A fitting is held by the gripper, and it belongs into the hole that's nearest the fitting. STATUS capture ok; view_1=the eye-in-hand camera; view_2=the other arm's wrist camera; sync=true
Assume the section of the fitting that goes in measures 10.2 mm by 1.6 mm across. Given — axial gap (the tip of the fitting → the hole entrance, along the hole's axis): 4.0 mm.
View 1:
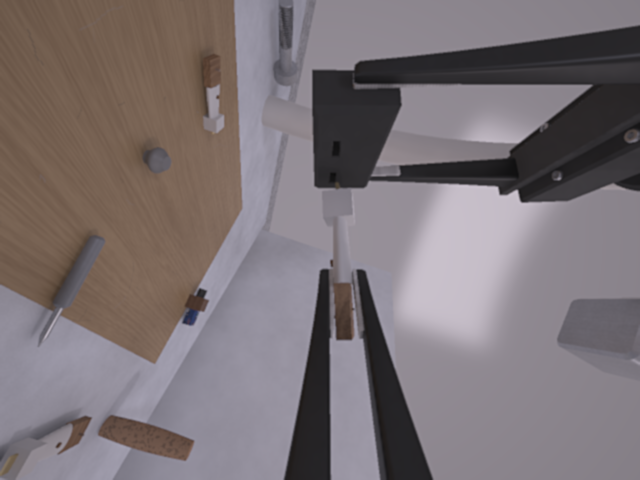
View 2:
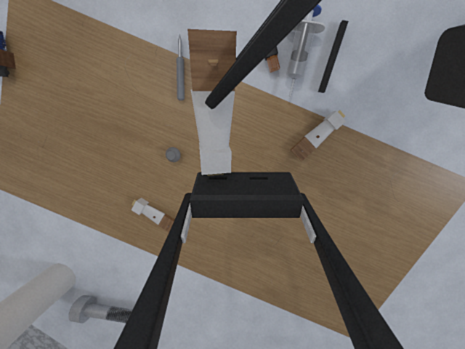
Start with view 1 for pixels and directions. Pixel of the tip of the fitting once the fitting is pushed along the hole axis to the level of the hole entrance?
(337, 179)
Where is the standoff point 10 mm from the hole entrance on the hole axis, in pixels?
(332, 196)
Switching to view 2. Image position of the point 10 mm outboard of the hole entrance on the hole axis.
(217, 164)
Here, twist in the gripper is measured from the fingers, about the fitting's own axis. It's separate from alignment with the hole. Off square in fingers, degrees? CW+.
-9°
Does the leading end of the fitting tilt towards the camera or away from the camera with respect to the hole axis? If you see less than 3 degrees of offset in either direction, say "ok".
ok
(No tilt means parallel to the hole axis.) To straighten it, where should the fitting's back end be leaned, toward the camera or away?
It should be leaned away from the camera.
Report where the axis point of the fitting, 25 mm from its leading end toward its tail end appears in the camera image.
(214, 136)
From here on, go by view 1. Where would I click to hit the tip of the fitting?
(337, 186)
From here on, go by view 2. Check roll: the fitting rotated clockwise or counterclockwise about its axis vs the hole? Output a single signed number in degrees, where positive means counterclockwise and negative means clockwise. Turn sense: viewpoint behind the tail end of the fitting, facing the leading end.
+11
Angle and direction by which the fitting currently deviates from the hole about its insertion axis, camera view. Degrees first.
11° counterclockwise
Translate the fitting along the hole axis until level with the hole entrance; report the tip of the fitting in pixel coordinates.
(215, 180)
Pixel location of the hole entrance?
(217, 177)
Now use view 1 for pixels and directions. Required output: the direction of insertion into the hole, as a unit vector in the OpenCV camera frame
[0.00, -0.98, 0.22]
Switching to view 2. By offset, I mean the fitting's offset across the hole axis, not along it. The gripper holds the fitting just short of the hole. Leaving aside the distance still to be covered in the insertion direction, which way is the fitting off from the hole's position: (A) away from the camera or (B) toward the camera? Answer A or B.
B
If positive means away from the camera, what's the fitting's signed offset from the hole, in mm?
-2.6 mm
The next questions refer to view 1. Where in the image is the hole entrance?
(332, 178)
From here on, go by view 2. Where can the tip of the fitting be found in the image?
(215, 174)
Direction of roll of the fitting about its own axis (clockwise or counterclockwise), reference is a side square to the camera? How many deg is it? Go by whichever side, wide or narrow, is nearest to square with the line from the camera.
Unclear from this view: probably between 3 degrees clockwise and 25 degrees counterclockwise. A closer look or another angle would help.
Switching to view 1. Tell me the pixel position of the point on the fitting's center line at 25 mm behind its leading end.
(340, 234)
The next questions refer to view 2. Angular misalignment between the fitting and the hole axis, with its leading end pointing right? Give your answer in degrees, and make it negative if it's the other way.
-1
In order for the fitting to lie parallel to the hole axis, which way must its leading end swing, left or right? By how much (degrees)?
1 degree right
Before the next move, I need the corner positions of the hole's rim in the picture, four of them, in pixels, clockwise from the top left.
(209, 176), (226, 176), (226, 179), (208, 179)
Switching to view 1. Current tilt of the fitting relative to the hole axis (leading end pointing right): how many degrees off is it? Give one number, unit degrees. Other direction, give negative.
-2
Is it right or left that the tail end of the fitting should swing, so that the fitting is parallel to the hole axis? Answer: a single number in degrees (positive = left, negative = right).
+2
